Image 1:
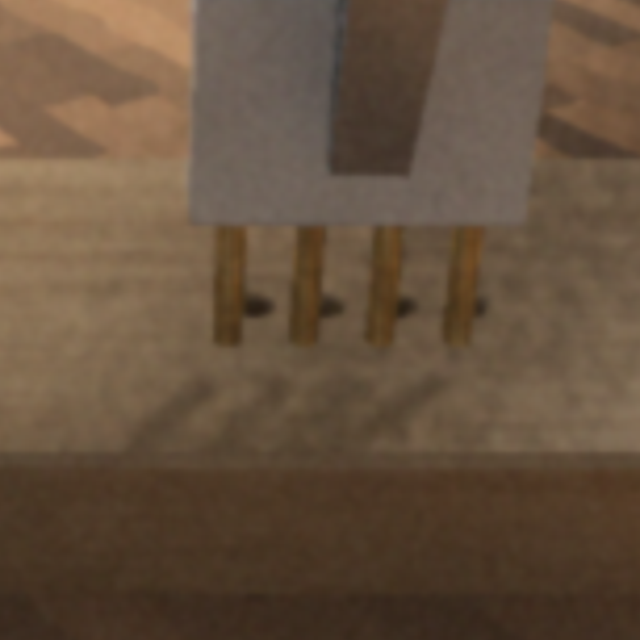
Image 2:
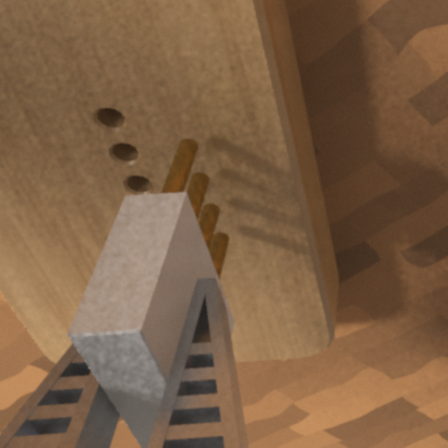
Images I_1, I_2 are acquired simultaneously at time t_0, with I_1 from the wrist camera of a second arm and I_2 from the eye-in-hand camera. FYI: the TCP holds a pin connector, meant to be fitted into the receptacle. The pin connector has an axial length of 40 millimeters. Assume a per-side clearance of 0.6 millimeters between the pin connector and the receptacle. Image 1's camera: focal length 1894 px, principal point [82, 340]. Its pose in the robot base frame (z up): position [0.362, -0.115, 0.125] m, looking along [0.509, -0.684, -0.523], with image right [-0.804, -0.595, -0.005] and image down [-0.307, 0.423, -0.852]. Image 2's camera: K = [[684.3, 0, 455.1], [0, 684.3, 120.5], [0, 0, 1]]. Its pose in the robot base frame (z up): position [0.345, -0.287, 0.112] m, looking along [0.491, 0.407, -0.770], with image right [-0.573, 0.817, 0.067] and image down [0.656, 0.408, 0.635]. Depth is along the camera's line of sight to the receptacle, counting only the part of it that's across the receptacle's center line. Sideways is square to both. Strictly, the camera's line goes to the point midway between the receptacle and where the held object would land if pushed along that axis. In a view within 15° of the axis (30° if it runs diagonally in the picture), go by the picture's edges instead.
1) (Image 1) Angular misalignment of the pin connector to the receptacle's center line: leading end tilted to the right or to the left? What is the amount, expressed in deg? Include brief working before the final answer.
Leading end at [341, 339]
10 mm back along its center line: [347, 256]
If it were straight, that would be at [347, 256]
The difference has a component of 0.0 px to the right
At about 9.86 px/mm, that's 0.0 / 9.86 = 0.0 mm
Its back end leans asin(0.0 / 10) = 0° that way
Answer: 0 degrees
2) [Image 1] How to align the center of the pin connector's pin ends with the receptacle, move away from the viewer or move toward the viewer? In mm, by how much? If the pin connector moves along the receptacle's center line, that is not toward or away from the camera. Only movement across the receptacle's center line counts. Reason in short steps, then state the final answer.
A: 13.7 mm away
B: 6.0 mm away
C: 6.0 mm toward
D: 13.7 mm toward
Image 1: leading end at [341, 339], receptacle at [359, 305]
Image 2: leading end at [206, 194], receptacle at [131, 170]
Let g be the gap along the axis, d the offset away from image 1's camera, and s the offset to the right in image 1
s ≈ -1.6 mm
In image 1 it looks -3.7 mm out along the axis: 0.86 g + 0.5 d = -3.7
In image 2 it looks 13.2 mm across the axis (right is positive): -0.92 d - 0.4 s = 13.2
Solving: g = 3.6 mm, d = -13.7 mm
Answer: A
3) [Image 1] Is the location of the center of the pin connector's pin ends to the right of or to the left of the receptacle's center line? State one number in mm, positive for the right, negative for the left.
-1.6
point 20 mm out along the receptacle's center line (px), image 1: [372, 143]
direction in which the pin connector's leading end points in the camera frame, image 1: [0.01, 0.85, 0.52]
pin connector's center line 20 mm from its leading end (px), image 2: [179, 283]
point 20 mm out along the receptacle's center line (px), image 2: [94, 256]
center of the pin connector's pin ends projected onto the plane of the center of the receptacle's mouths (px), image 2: [210, 180]
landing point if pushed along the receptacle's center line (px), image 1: [339, 368]
